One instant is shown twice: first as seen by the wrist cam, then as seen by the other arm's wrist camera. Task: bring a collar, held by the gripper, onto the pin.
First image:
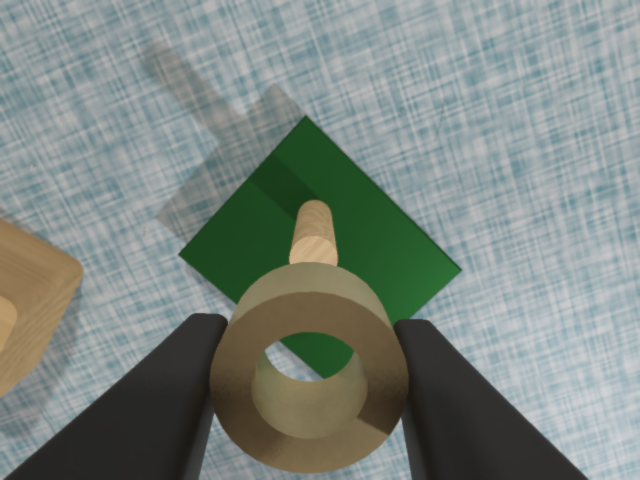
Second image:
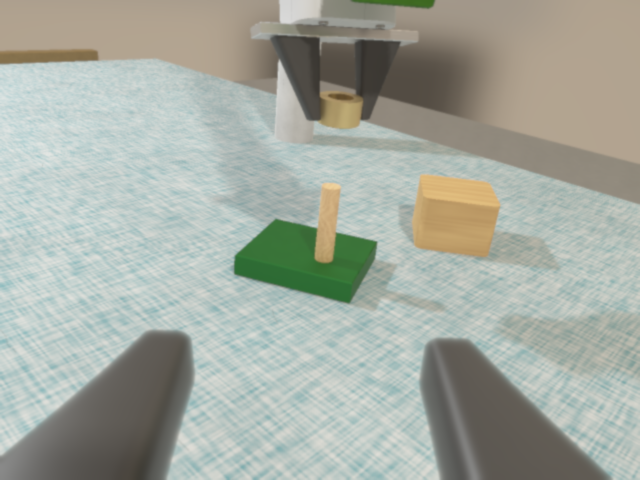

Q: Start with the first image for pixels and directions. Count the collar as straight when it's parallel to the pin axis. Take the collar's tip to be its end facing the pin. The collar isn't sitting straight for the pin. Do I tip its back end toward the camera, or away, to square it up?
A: Away

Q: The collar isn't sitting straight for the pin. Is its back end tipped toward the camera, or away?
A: Toward

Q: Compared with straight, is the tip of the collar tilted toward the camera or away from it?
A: The tip is tilted 3° away from the camera.

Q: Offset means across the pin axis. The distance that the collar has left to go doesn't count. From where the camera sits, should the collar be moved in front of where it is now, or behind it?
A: in front

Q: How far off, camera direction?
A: 1.0 mm too far from the camera.
